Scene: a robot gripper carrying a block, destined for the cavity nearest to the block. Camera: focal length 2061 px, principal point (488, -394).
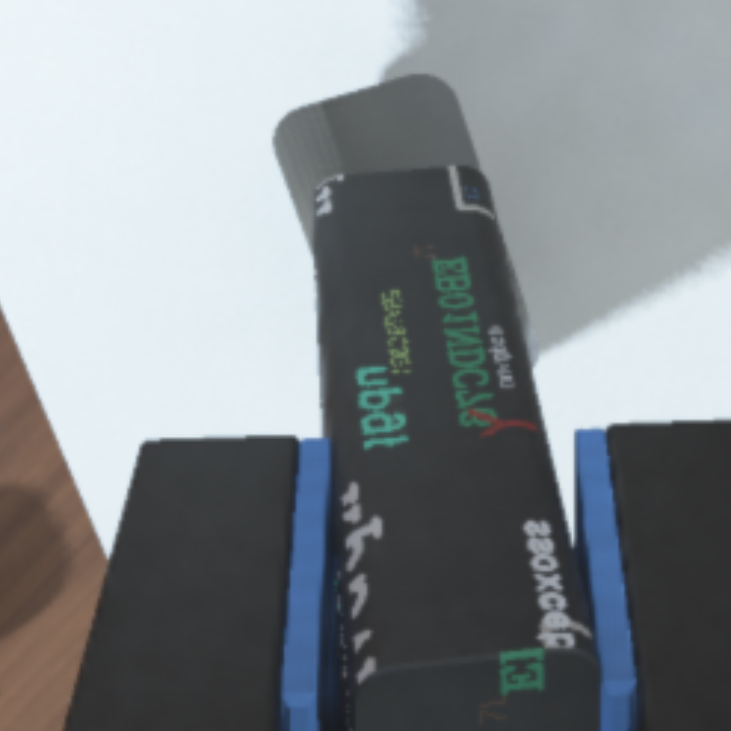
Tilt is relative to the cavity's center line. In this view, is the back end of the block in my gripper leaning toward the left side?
No

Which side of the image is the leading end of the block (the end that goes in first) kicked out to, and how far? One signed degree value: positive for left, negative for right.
3.0°

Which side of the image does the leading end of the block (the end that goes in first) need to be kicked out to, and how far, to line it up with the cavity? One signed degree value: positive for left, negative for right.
-3.0°

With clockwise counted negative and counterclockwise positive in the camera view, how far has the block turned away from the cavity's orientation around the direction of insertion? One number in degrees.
-15.0°

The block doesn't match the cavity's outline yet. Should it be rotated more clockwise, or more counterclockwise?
It should be rotated more counterclockwise.

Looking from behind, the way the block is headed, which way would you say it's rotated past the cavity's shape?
Clockwise.

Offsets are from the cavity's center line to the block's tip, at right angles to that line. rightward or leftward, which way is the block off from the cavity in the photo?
leftward
